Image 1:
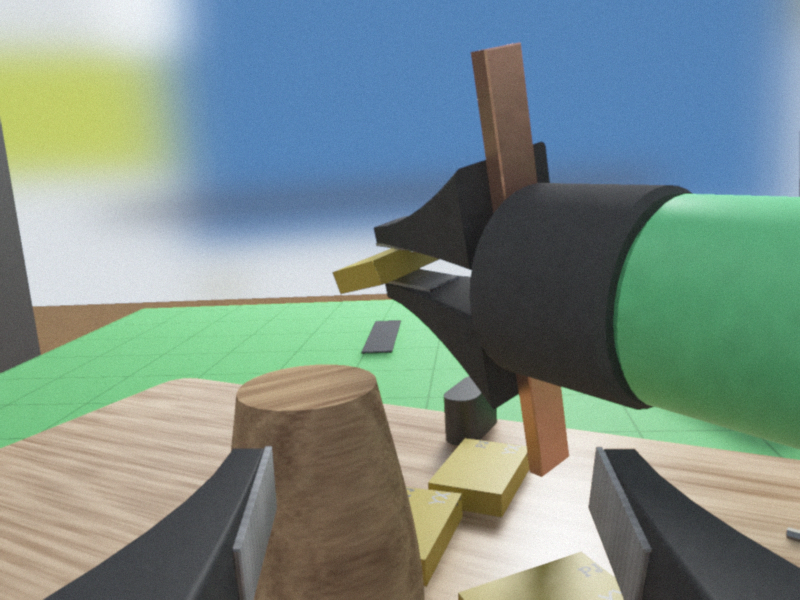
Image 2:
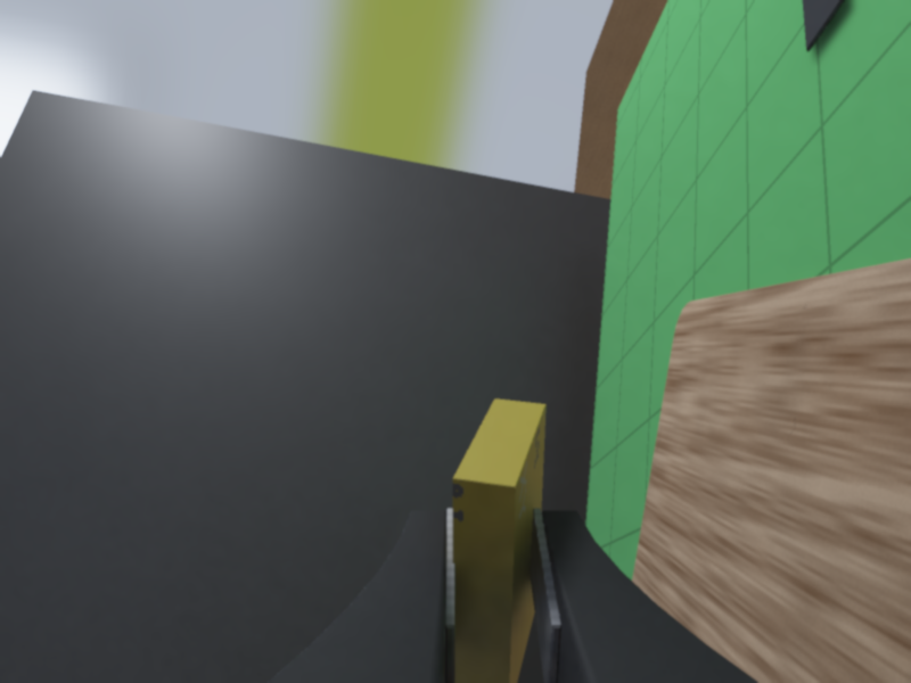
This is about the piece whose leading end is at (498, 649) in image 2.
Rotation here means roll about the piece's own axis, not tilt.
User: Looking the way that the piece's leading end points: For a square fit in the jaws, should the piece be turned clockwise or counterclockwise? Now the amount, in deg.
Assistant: 15° counterclockwise

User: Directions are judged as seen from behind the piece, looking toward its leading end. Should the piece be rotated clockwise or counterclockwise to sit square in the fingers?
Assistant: Counterclockwise

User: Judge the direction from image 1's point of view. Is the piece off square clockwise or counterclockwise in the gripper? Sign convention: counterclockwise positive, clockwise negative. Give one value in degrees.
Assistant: +15

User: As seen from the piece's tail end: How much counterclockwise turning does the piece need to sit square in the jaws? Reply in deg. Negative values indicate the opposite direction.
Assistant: +15
